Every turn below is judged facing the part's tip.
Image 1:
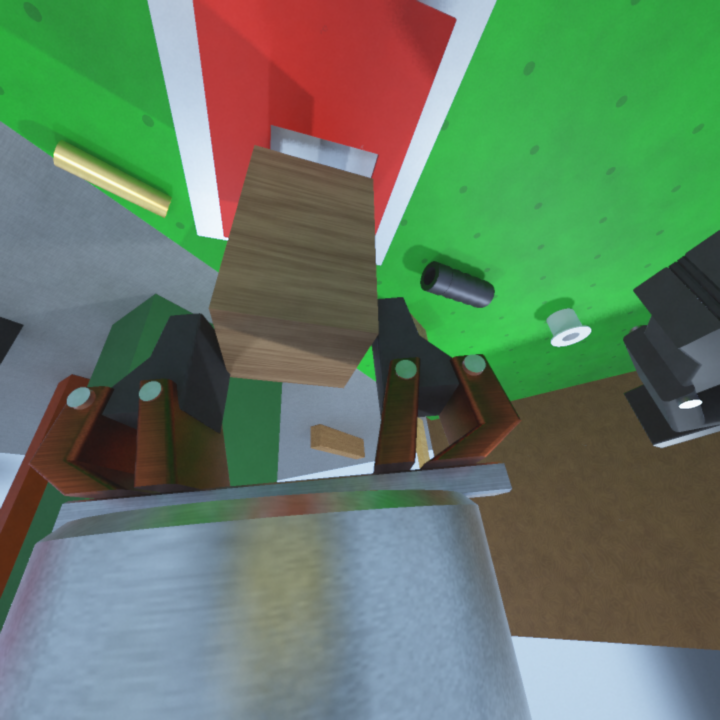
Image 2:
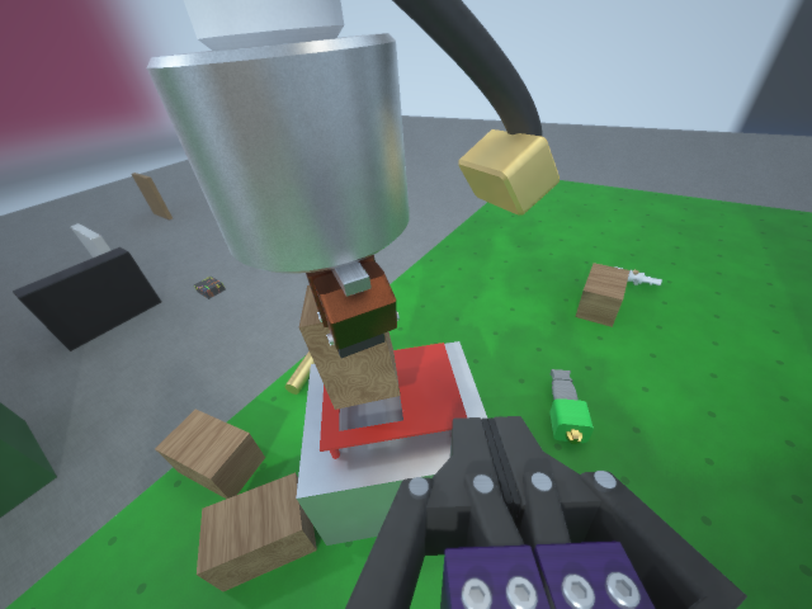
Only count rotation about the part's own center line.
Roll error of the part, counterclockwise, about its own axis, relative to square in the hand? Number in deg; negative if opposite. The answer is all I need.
17
